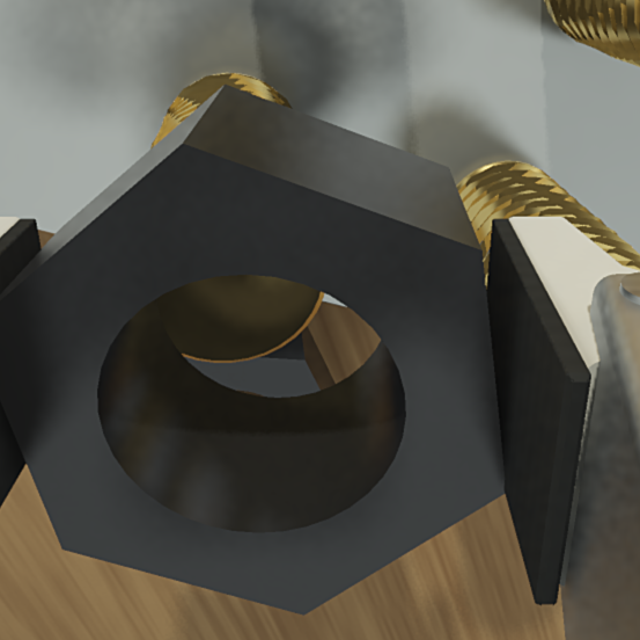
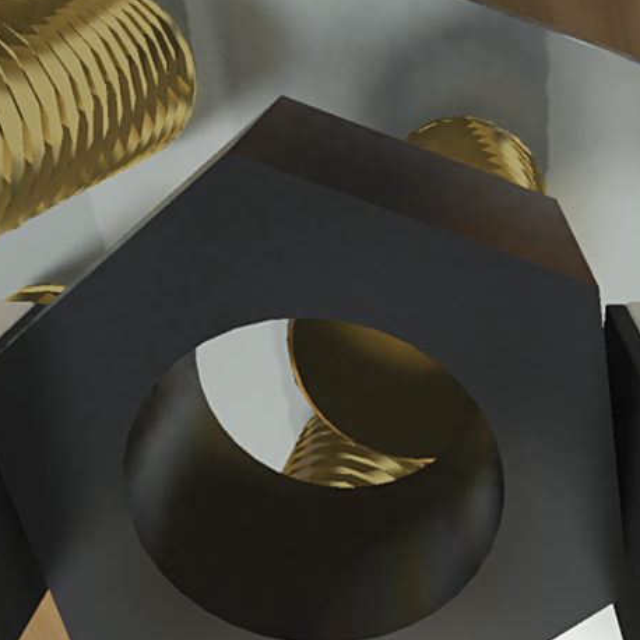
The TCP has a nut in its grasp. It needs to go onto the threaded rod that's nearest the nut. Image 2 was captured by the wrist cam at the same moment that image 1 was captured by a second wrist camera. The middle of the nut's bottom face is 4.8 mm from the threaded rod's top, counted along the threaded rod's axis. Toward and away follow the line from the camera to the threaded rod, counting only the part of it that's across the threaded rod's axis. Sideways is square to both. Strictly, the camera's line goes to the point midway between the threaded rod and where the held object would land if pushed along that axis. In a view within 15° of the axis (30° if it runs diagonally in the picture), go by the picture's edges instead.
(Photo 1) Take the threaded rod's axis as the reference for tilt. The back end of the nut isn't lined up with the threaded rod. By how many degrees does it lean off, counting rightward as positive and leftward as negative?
-7°

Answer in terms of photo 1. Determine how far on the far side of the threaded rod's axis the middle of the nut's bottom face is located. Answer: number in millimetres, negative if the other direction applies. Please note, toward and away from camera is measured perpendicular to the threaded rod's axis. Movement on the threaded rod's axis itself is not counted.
0.5
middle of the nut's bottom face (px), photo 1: [274, 298]
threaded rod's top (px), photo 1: [222, 273]
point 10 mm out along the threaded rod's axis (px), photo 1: [219, 317]
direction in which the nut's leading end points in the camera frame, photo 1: [0.00, -0.41, 0.91]
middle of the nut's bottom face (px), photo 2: [342, 363]
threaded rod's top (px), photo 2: [412, 352]
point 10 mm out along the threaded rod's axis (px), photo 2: [395, 402]
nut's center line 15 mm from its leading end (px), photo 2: [323, 452]
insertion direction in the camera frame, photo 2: [0.12, -0.41, 0.91]
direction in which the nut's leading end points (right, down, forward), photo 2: [0.00, -0.41, 0.91]
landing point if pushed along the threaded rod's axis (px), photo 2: [352, 341]
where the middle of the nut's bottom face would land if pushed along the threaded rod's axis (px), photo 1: [273, 278]

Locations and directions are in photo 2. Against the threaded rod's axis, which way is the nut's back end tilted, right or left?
right

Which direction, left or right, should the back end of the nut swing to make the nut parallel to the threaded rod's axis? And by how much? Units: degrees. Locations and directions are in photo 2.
6° left

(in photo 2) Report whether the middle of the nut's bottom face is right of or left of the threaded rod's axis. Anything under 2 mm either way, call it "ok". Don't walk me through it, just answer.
left

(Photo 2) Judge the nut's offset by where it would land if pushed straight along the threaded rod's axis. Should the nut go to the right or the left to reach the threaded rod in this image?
The right
